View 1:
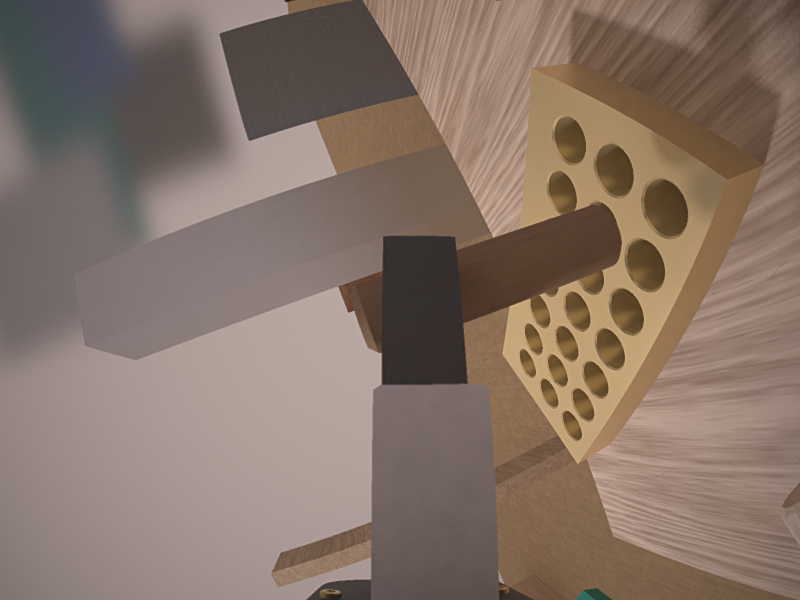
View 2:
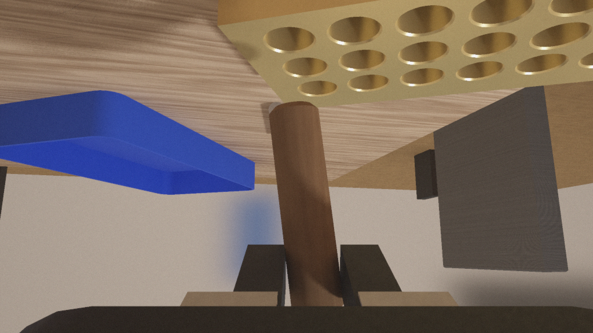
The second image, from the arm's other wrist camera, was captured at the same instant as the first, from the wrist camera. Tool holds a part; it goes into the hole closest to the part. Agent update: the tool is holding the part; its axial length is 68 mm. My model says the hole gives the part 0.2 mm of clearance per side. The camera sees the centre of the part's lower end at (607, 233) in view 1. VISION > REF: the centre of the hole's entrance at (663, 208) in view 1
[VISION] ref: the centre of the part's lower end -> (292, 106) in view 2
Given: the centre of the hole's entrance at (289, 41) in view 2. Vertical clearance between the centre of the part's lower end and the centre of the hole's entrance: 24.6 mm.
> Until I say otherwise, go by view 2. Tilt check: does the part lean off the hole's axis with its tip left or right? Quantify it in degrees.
Left, 7°

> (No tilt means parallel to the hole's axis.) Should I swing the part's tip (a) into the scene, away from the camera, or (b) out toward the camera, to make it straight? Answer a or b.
a

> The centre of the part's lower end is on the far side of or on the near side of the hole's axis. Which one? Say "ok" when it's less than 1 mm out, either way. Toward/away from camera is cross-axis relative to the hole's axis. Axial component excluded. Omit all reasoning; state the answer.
ok
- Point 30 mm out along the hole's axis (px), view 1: (593, 236)
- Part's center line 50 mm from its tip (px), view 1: (432, 296)
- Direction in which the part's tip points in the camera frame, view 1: [0.94, -0.33, 0.05]
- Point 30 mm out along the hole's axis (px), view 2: (289, 122)
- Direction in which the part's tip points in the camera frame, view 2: [-0.12, -0.98, 0.13]
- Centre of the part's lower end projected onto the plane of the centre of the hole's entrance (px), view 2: (292, 40)
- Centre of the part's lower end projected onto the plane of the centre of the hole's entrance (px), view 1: (662, 211)
